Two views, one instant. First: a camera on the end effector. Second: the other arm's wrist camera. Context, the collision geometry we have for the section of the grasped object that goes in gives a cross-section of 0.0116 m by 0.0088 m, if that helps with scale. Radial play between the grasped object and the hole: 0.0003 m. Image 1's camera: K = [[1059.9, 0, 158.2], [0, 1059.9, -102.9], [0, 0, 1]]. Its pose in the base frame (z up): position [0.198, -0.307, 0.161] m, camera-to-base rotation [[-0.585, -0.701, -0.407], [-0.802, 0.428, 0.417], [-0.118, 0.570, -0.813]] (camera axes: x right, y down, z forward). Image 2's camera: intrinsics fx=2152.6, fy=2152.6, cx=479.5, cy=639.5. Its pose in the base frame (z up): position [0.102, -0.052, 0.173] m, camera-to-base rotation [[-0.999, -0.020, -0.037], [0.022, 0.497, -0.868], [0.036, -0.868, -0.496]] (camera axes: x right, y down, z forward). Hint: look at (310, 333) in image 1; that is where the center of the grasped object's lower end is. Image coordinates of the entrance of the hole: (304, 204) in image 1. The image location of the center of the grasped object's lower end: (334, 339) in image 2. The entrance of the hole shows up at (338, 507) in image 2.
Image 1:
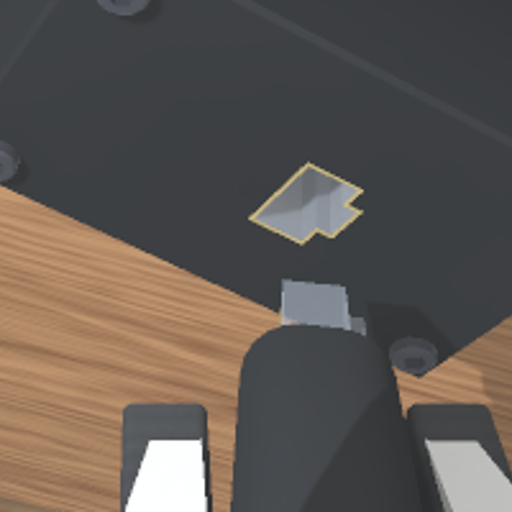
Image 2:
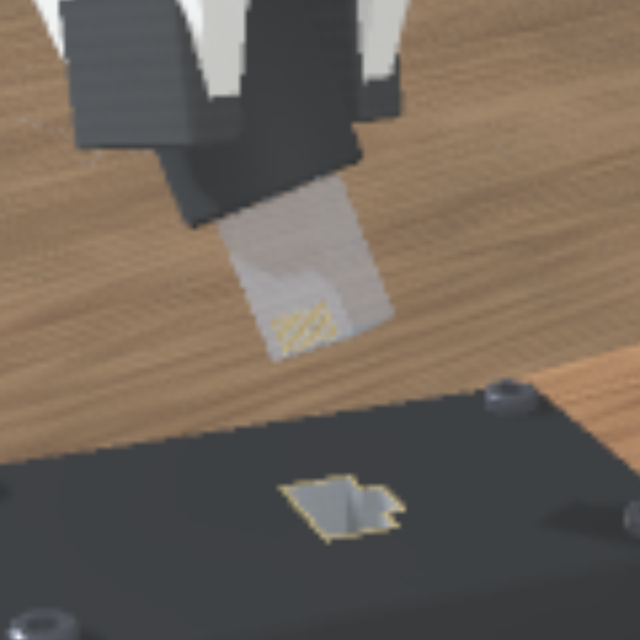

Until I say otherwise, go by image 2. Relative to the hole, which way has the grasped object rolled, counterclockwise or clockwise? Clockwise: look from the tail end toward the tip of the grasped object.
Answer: counterclockwise
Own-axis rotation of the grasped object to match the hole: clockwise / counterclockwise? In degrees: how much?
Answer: clockwise, 30°
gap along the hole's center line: 18 mm
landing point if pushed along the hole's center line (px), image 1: (310, 199)
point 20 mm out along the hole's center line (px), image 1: (303, 355)
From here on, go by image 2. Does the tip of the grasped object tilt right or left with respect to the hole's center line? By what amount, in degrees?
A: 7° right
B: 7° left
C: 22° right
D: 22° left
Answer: C
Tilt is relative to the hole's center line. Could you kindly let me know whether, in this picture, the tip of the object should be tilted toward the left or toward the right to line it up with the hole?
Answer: The tip should be tilted toward the left.
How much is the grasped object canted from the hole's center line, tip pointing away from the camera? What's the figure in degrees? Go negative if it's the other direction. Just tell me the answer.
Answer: -18
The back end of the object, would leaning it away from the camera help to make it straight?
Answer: No
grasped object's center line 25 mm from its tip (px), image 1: (318, 485)
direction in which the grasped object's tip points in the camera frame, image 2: [0.36, 0.91, 0.21]
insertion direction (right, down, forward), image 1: [0.12, -0.57, 0.81]
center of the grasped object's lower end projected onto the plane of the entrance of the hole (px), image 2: (333, 502)
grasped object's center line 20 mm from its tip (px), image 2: (256, 147)
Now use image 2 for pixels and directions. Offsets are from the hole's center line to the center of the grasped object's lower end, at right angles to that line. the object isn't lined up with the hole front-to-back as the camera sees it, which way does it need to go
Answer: forward, toward the camera
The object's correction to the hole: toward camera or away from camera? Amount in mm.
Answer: Toward camera, 1 mm.
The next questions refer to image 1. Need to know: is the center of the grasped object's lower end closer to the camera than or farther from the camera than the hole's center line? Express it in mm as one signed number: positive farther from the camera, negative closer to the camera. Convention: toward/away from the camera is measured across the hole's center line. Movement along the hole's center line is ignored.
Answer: -1
